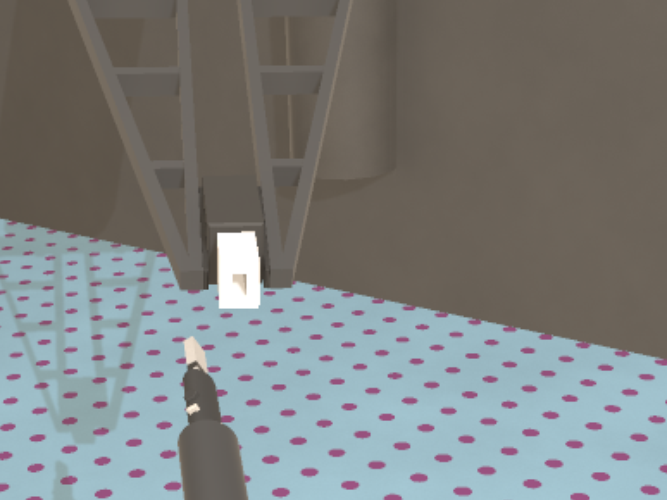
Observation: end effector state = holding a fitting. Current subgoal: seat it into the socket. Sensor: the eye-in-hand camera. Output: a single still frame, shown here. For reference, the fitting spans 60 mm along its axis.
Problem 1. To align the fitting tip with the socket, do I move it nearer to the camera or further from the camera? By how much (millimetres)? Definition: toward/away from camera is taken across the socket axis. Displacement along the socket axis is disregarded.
5.0 mm nearer
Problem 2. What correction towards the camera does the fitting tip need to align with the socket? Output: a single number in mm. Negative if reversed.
5.0
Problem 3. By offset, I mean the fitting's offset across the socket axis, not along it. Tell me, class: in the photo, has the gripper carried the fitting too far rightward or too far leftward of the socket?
It has carried it too far leftward.
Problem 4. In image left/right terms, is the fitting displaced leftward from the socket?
Yes
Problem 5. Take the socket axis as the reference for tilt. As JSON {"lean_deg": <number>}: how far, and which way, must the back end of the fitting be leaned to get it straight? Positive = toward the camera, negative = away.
{"lean_deg": 6}
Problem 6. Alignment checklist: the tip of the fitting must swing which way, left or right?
right
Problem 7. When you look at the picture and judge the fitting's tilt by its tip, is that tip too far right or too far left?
The tip is too far left.
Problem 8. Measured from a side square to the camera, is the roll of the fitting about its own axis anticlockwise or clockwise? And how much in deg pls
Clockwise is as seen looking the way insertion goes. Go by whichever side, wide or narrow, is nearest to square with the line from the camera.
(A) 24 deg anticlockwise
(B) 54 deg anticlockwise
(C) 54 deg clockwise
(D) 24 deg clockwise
A
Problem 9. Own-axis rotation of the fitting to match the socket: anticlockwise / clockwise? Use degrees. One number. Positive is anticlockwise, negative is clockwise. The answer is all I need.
-30
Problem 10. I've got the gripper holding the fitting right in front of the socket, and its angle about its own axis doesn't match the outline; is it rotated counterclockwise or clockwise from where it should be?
It's rotated 30° counterclockwise from where it should be.
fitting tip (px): [194, 345]
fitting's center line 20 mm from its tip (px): [206, 431]
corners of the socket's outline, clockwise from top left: [233, 274], [246, 273], [246, 297], [232, 297]
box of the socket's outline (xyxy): [232, 273, 246, 297]
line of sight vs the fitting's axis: 37 deg
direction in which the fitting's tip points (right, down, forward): [-0.12, -0.64, 0.76]
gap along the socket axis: 8.4 mm
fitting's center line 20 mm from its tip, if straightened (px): [198, 420]
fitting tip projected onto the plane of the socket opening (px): [192, 318]
